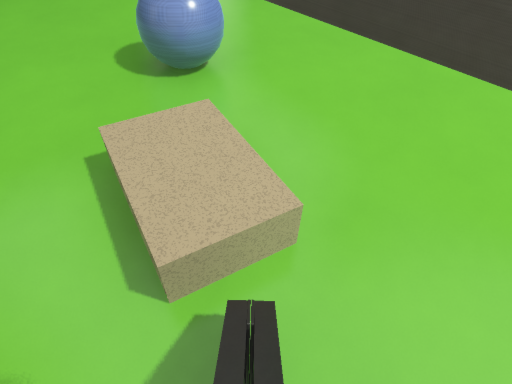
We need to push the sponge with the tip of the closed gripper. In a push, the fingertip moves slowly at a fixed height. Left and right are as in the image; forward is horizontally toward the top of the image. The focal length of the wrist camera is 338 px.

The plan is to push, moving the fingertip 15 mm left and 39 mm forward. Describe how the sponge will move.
It slides along with almost no turn.

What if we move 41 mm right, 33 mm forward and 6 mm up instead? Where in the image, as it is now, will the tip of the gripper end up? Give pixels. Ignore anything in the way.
(346, 244)
